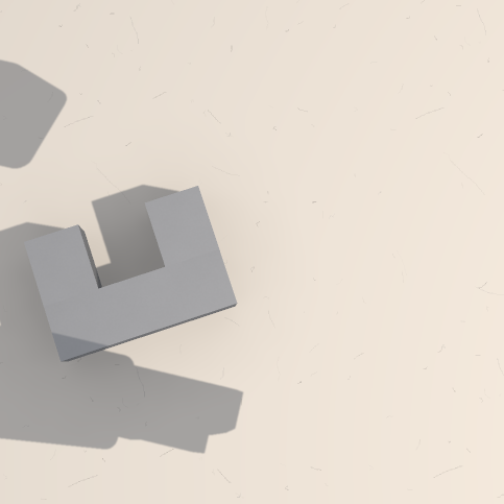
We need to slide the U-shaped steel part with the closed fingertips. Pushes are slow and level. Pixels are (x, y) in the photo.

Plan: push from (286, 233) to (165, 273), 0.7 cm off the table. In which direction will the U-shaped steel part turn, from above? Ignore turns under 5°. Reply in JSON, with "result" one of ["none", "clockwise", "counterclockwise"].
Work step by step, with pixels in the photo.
In the photo, it goes mostly left.
The center of mass is at (134, 281).
The push's line passes through the center of mass.
Pushing left, through the center of mass, slides it with almost no turn.
Answer: {"result": "none"}
